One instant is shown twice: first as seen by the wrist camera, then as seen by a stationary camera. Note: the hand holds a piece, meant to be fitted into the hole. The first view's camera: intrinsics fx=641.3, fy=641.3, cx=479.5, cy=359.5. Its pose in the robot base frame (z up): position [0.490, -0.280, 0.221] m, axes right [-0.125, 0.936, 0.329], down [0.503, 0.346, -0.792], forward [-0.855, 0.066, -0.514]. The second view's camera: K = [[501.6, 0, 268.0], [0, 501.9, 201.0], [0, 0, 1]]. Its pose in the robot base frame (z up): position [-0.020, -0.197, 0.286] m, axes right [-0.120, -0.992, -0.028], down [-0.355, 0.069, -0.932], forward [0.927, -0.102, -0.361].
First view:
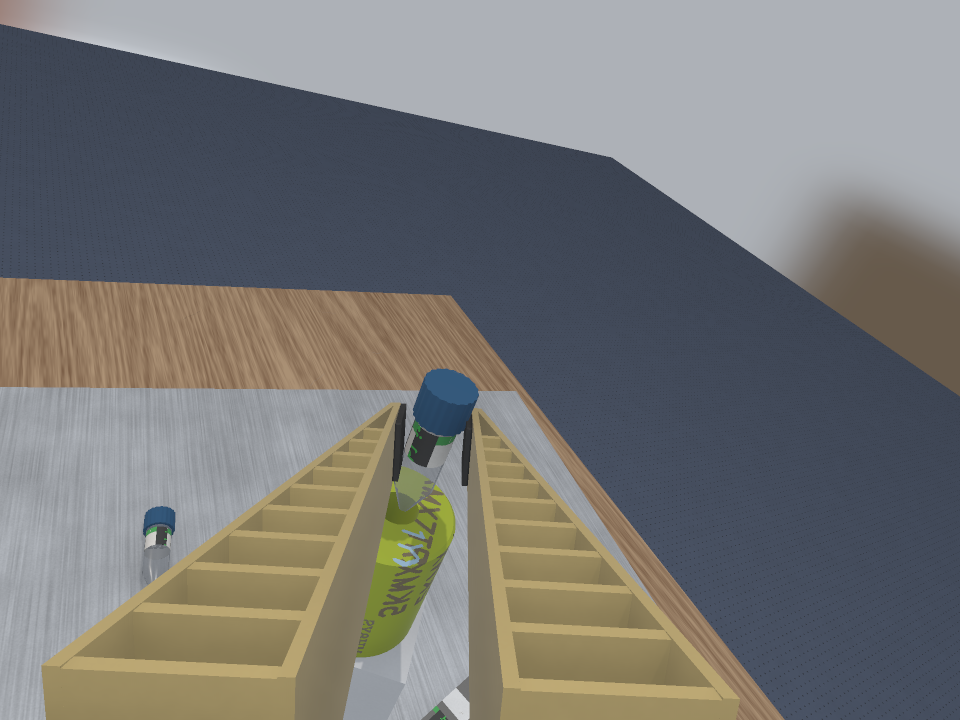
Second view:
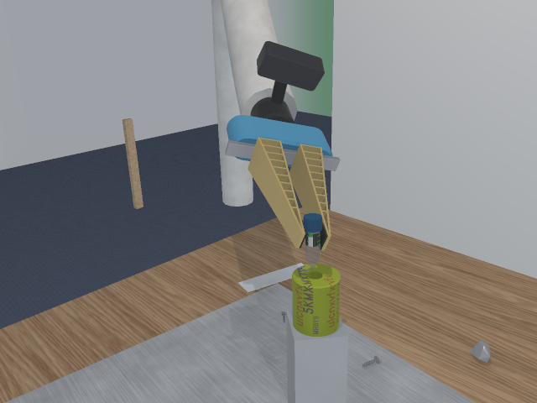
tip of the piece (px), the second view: x=312, y=268
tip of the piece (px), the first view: x=403, y=507
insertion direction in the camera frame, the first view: [-0.33, 0.79, 0.51]
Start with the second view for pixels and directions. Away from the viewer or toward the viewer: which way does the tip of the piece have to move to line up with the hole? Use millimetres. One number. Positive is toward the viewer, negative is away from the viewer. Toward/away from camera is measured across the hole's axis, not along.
3.5
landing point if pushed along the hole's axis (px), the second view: x=312, y=273
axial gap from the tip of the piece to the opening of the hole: 4.8 mm
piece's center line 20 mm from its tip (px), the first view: x=422, y=460
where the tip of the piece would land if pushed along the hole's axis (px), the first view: x=399, y=518
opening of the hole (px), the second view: x=314, y=275
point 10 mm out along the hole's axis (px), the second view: x=315, y=264
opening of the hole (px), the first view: x=398, y=507
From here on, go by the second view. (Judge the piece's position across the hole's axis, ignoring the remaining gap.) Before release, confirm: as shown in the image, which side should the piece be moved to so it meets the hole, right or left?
Right
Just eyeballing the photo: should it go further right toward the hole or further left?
It should go further right.
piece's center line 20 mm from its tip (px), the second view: x=312, y=246
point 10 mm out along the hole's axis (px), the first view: x=407, y=485
